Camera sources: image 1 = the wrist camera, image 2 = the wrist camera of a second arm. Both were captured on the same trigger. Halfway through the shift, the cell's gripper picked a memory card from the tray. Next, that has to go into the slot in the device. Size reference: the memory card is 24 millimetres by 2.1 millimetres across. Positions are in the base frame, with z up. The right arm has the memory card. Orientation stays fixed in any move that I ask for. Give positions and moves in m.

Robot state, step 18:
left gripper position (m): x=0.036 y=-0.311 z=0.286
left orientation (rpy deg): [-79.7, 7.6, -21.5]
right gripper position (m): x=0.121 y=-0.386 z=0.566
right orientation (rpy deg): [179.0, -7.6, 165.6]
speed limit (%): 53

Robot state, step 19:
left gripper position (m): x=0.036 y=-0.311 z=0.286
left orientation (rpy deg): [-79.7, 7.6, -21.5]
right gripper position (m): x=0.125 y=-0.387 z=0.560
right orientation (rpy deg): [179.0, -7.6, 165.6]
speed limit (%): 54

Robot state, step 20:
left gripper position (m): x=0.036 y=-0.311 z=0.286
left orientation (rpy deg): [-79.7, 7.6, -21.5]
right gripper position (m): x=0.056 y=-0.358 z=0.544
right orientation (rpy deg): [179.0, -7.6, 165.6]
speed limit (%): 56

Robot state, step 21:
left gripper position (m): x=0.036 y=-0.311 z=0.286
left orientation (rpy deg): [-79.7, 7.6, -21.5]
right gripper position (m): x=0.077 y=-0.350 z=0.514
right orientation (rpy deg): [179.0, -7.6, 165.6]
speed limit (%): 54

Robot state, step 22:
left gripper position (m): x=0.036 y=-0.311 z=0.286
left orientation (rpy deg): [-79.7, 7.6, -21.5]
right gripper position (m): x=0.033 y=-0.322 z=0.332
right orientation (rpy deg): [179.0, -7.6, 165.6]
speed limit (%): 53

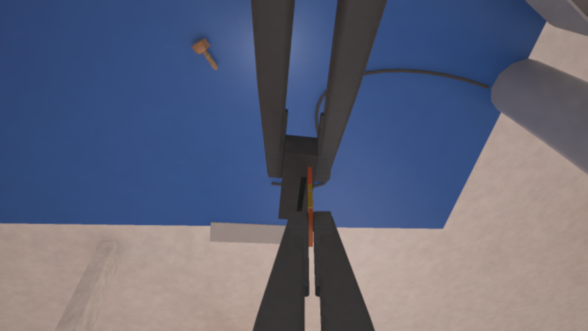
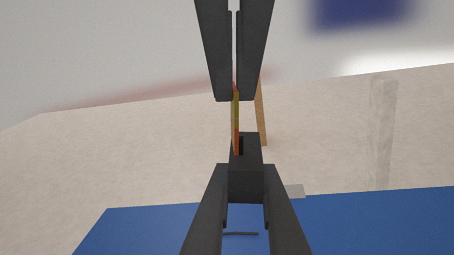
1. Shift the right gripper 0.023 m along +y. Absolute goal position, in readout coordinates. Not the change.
x=0.033 y=-0.299 z=0.332
